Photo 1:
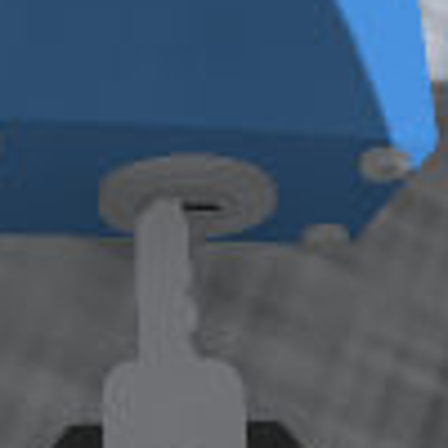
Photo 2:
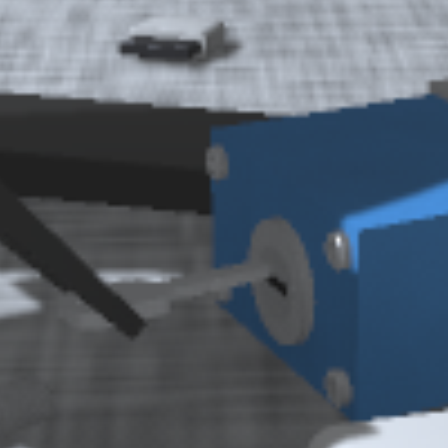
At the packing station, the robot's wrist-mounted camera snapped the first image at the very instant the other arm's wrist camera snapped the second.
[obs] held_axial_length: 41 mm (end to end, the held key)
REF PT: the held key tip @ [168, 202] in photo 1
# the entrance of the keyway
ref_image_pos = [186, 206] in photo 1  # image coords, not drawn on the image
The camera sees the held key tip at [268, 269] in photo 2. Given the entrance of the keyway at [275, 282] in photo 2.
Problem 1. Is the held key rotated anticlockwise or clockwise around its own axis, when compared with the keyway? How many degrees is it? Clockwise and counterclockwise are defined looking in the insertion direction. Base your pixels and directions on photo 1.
9.5 degrees anticlockwise
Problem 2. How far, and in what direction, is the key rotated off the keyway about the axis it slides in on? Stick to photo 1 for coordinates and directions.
9.5 degrees counterclockwise
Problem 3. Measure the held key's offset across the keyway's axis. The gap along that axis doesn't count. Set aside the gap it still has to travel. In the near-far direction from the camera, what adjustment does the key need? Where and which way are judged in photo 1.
Move it farther from the camera.
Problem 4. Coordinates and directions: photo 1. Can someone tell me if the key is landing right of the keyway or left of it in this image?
It's landing left of it.
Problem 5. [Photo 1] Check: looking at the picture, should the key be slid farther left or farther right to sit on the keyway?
Farther right
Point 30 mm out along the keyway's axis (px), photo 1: [194, 419]
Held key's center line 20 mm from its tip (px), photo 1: [172, 344]
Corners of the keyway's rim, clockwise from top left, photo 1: [155, 201], [221, 204], [217, 211], [152, 209]
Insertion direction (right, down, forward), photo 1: [-0.03, -0.98, 0.20]
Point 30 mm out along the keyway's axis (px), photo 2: [129, 311]
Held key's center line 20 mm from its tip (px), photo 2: [171, 290]
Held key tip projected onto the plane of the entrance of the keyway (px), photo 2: [269, 269]
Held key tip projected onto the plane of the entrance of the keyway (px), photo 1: [168, 200]
